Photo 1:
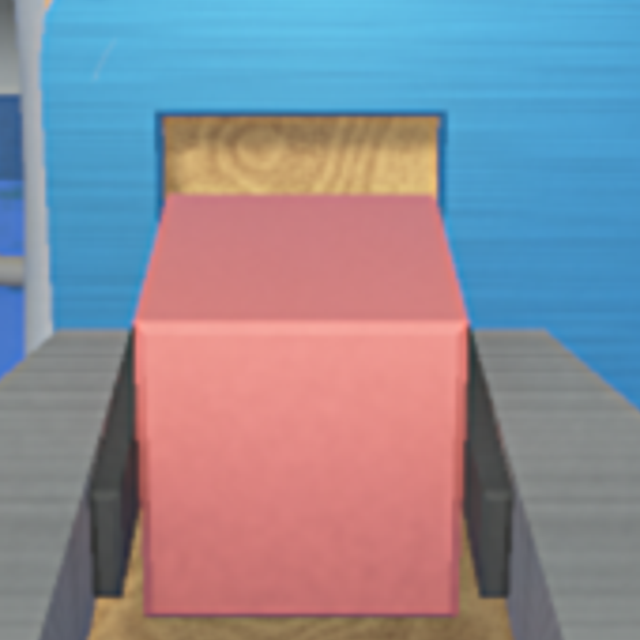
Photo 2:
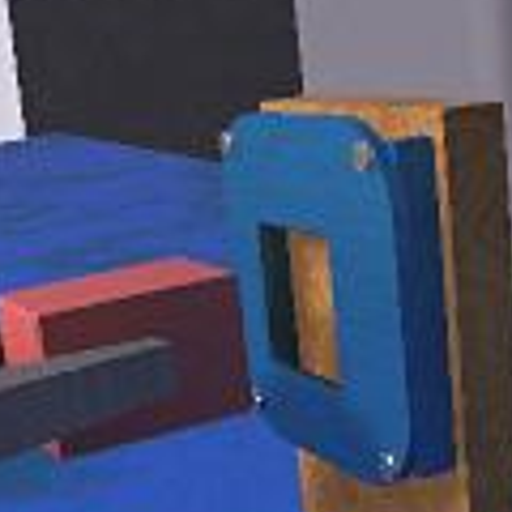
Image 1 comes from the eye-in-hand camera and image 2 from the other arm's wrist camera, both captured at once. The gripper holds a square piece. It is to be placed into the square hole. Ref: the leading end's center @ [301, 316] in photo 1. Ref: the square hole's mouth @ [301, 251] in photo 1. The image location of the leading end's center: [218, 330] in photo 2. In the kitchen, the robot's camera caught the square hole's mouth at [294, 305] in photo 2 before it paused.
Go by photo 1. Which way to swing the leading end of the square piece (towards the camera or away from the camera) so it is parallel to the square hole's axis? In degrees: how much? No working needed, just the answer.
0°
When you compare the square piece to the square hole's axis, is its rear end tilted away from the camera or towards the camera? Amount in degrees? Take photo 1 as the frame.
0°
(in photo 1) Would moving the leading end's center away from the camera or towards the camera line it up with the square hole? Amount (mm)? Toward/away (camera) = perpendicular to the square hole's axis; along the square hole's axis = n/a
1.4 mm towards
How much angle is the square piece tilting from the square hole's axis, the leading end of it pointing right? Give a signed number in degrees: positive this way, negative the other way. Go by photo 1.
0
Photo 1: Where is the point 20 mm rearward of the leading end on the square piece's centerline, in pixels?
[301, 404]
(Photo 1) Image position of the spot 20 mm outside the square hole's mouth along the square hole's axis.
[301, 323]
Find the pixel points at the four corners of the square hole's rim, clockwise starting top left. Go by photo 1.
[161, 118], [440, 118], [433, 377], [168, 377]
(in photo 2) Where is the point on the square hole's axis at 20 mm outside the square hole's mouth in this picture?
[185, 329]
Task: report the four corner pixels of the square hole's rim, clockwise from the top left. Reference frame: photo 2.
[253, 223], [324, 238], [339, 393], [268, 363]
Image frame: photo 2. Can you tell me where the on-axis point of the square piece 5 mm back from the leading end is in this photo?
[190, 336]
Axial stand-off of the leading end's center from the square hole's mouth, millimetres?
14.4 mm
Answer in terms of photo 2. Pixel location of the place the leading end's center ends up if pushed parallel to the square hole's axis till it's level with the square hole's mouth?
[295, 313]
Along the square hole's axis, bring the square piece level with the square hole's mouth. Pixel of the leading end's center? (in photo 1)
[301, 265]
